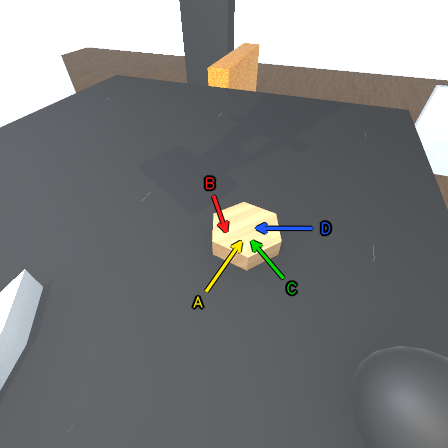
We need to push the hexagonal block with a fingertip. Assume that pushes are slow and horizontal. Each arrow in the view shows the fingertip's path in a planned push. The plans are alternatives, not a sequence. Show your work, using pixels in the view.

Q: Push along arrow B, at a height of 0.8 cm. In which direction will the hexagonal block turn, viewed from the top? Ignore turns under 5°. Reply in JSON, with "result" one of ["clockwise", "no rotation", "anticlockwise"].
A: Center of mass: (245, 233)
Path: (213, 196) to (225, 230)
Looking along the push, its line passes 1.4 cm right of the center of mass.
Pushing on the right turns it counterclockwise.
Answer: {"result": "anticlockwise"}

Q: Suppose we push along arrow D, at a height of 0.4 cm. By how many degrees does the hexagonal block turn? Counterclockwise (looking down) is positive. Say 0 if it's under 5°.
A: Center of mass: (245, 233)
Path: (311, 228) to (257, 228)
Looking along the push, its line passes 0.9 cm right of the center of mass.
Pushing on the right turns it counterclockwise.
Answer: 20
